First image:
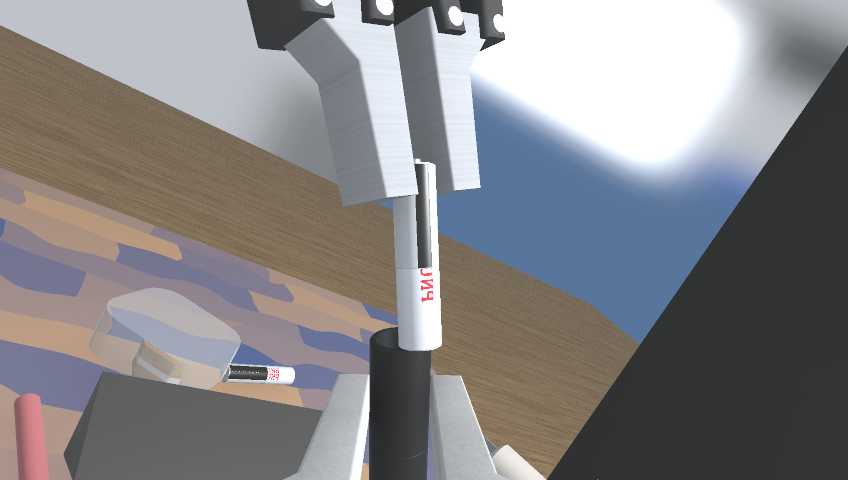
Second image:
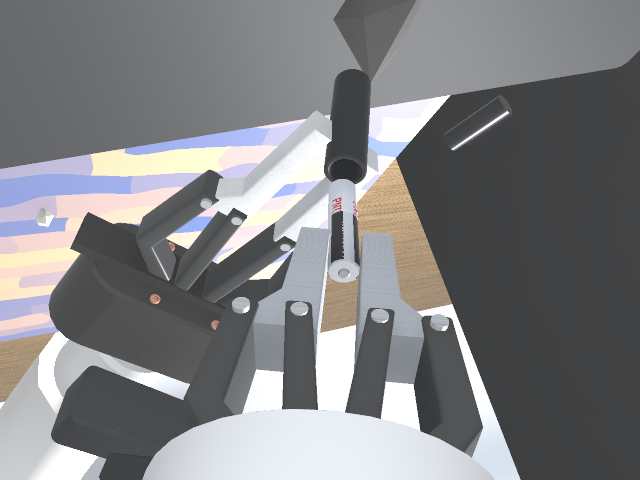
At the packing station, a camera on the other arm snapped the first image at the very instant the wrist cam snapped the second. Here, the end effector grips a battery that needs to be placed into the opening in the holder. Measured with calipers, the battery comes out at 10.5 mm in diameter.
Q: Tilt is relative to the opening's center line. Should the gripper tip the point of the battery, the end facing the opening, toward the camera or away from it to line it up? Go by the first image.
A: Away from it
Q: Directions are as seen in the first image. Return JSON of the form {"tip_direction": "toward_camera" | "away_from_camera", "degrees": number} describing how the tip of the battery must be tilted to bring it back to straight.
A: {"tip_direction": "away_from_camera", "degrees": 10.6}
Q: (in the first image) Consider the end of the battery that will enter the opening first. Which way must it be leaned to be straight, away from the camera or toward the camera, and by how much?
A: Away from the camera, 10.6°
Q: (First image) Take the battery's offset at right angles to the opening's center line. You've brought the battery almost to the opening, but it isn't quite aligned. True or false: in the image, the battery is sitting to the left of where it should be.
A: False
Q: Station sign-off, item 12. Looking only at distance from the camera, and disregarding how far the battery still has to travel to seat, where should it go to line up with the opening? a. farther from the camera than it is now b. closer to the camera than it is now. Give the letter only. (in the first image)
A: a
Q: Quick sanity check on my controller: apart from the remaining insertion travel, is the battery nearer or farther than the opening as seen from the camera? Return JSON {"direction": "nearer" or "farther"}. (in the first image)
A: {"direction": "nearer"}
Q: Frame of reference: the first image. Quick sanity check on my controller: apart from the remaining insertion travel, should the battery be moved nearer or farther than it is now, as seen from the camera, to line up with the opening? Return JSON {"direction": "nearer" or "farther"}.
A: {"direction": "farther"}
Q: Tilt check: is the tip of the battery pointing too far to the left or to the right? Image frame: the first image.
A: right
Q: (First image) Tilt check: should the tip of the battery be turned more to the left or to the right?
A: left
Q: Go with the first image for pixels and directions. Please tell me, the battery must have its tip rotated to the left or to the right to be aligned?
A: To the left.
